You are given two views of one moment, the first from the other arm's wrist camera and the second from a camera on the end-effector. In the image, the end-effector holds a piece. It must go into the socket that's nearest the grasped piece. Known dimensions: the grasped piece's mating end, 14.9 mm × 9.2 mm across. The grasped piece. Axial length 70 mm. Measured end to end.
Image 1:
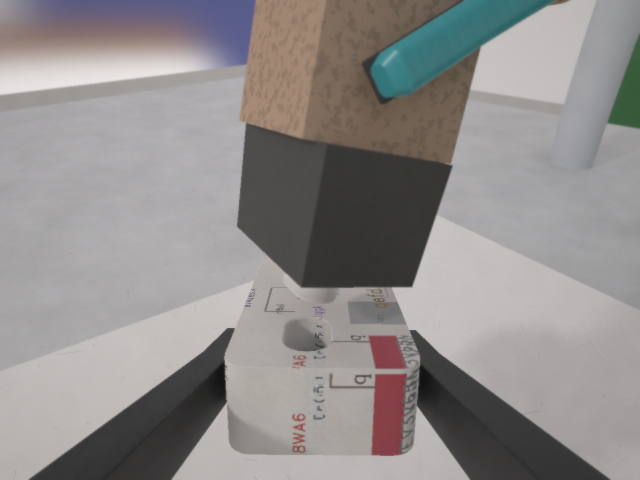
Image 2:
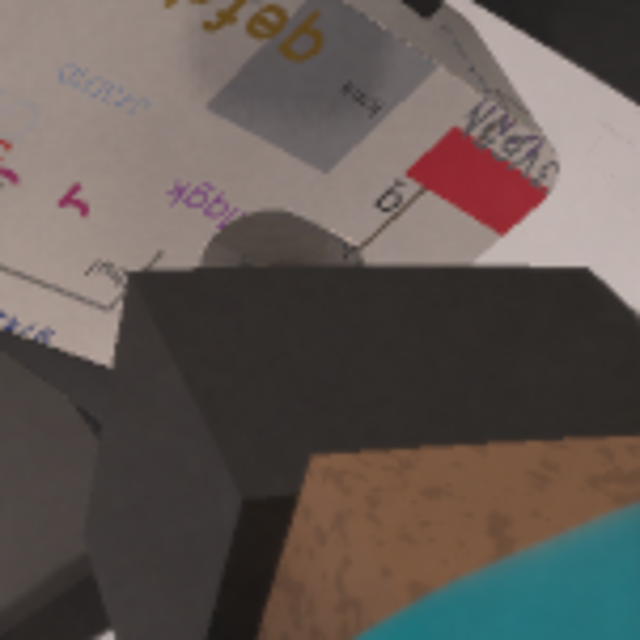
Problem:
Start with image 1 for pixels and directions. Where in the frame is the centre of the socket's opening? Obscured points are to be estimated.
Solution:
[307, 332]
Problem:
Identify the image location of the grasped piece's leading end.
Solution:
[308, 290]
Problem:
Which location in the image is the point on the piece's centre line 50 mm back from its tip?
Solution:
[356, 44]
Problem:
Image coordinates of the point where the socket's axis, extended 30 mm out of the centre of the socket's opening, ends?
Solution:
[308, 194]
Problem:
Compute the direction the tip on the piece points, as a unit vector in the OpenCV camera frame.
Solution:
[-0.18, 0.95, 0.24]
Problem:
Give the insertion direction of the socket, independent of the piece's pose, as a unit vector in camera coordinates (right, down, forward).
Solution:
[-0.01, 0.96, 0.26]
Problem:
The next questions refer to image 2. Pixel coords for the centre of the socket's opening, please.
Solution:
[286, 271]
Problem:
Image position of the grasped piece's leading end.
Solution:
[295, 333]
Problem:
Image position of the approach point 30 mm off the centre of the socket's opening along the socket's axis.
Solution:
[400, 556]
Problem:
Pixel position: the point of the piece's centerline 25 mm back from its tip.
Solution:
[436, 549]
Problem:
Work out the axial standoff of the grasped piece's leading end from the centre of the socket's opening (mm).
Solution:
8.8 mm
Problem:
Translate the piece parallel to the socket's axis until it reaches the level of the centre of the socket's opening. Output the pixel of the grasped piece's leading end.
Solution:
[265, 259]
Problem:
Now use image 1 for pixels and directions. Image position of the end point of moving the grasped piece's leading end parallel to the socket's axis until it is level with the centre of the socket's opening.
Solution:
[308, 327]
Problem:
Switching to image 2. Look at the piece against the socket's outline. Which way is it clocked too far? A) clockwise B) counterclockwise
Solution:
B
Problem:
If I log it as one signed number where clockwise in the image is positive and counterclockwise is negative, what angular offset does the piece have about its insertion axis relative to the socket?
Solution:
-26.8°
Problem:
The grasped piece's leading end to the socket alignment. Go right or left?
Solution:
Right
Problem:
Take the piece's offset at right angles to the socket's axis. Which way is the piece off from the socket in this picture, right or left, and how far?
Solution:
Left, 1.2 mm
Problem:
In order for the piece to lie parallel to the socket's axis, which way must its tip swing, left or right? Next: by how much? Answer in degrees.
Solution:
Right, 8.2°
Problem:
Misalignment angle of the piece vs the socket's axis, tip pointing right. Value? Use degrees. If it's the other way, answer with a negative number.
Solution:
-8.2
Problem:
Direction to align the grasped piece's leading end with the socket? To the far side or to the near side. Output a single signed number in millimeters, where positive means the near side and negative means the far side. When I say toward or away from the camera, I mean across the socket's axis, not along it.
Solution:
-2.2
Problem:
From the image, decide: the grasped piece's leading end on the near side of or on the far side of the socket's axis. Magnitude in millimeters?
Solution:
Near side, 2.2 mm
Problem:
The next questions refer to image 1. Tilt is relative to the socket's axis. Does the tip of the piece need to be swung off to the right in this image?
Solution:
Yes.
